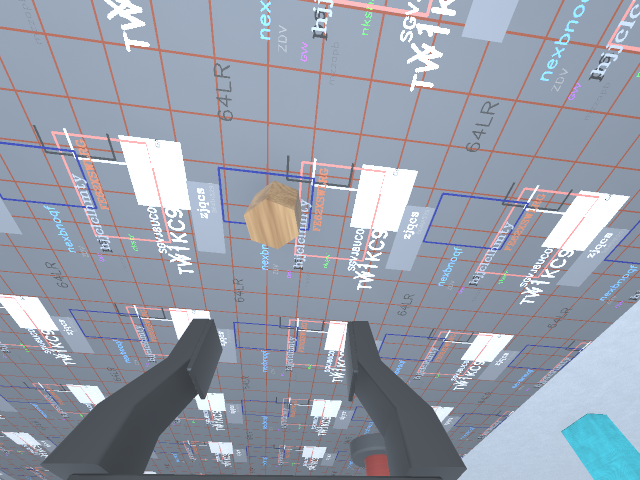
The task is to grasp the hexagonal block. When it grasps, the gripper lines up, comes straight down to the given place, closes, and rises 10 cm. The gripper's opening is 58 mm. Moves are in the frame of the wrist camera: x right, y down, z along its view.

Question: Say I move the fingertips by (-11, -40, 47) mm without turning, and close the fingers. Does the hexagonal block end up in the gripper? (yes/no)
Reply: no

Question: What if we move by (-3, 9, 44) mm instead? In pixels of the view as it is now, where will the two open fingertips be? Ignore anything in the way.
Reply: (242, 323) and (334, 324)

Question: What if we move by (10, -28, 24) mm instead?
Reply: (254, 266) and (359, 268)

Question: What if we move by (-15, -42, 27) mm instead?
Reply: (212, 242) and (315, 244)
